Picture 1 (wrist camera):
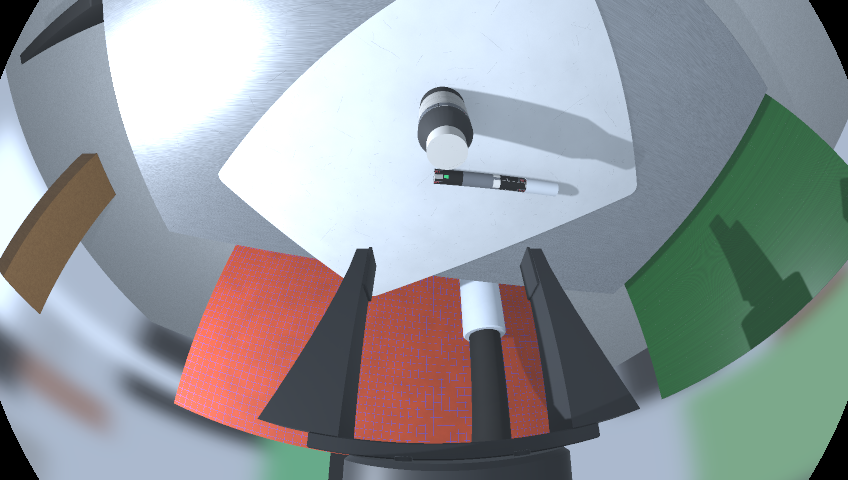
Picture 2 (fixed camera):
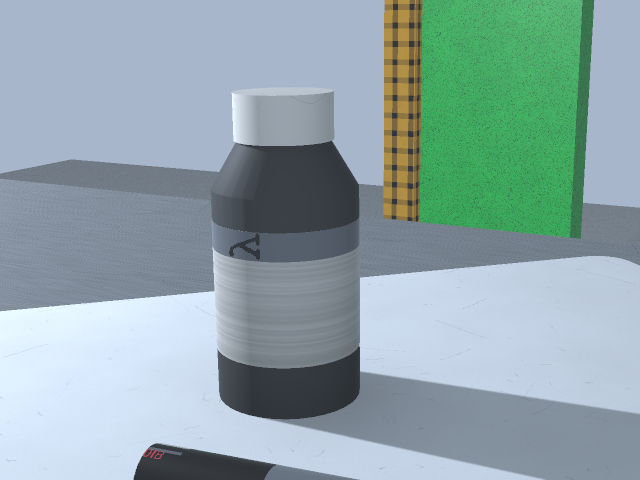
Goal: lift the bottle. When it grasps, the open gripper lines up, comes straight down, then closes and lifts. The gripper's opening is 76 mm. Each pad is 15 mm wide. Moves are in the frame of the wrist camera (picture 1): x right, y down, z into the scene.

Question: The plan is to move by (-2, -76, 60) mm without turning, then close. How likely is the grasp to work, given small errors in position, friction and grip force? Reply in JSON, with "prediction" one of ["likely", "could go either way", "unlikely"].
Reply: {"prediction": "likely"}

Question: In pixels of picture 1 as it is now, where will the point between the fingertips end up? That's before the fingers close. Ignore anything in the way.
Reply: (439, 148)

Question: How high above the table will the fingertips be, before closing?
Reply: 68 mm

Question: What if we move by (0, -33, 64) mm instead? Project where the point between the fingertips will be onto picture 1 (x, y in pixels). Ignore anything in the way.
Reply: (442, 206)

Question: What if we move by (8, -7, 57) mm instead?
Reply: (453, 241)
